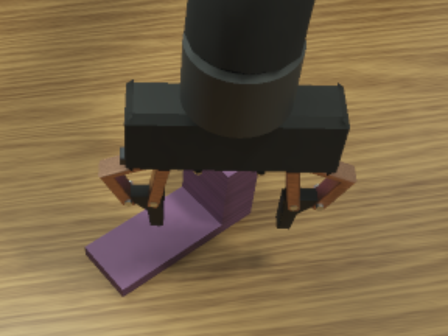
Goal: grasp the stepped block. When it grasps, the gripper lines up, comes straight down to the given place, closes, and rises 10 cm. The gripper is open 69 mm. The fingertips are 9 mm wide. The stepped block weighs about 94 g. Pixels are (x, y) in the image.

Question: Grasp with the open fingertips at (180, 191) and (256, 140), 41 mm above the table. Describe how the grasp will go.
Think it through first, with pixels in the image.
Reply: Way in: clear.
The fingers overlap it by 20 mm from their tips.
Width at the pads: 27 mm
Once gripped, the pads press on it head-on.
Weight: about 94 g
Center of mass: (198, 196), 16 mm horizontally from the middle of where it's gripped
The pads can hold that.
Answer: It's held firmly, and lifts cleanly.
